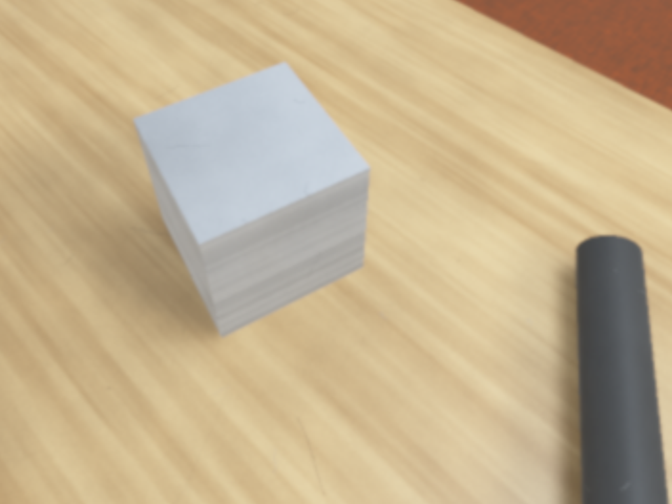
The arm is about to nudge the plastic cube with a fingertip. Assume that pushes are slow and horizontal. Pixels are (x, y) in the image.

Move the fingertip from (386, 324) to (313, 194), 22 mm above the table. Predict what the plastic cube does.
It slides, and turns counterclockwise by about 15° (seen from above).
